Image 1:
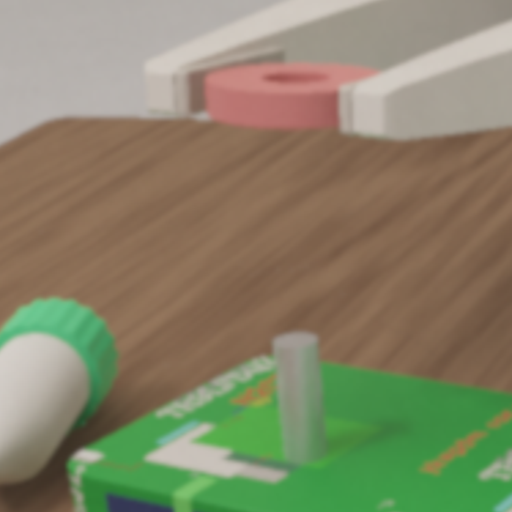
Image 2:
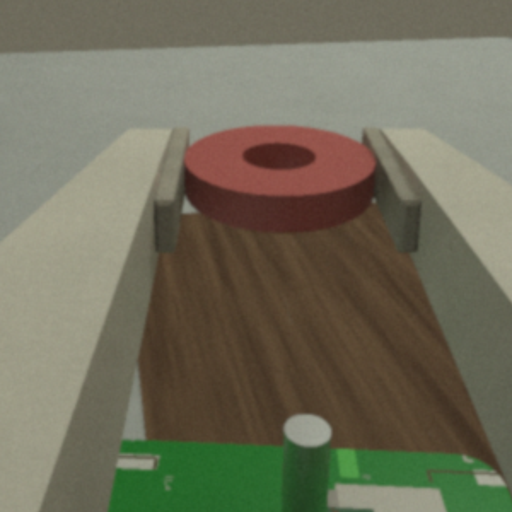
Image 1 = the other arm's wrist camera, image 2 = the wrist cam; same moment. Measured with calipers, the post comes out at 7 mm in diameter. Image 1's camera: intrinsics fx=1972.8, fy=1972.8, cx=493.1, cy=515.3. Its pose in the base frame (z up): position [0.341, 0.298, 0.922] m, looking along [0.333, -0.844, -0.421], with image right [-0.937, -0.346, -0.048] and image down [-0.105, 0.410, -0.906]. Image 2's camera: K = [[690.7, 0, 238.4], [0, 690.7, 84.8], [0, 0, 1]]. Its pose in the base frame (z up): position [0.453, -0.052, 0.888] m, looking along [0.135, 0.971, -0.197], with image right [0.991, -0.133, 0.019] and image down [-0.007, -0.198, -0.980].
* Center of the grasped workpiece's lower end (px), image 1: x=296, y=113
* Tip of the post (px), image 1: x=295, y=340
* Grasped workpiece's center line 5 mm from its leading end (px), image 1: x=295, y=78
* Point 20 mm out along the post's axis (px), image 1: x=283, y=216
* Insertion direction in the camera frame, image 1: [0.05, 0.91, 0.42]
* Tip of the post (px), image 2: x=307, y=429
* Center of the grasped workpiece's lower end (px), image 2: x=278, y=190
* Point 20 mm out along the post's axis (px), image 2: x=313, y=306
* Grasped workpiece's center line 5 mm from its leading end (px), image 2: x=279, y=156
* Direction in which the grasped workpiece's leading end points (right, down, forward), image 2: [0.00, 0.96, 0.27]
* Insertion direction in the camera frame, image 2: [-0.02, 0.98, 0.20]
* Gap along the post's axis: 3.67 cm
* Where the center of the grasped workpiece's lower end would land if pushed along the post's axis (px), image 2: x=271, y=421
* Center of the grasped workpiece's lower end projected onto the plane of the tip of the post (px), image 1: x=318, y=347
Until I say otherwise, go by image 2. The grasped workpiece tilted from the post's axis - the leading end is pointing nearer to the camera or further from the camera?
Further
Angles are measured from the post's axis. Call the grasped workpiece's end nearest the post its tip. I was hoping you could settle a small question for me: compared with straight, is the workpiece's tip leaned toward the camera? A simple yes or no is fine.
No
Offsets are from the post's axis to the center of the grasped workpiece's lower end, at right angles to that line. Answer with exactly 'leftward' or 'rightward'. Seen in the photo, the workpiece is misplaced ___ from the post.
leftward
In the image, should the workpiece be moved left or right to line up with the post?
Right
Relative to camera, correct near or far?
Near
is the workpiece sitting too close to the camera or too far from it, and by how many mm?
too far from the camera, 1.2 mm
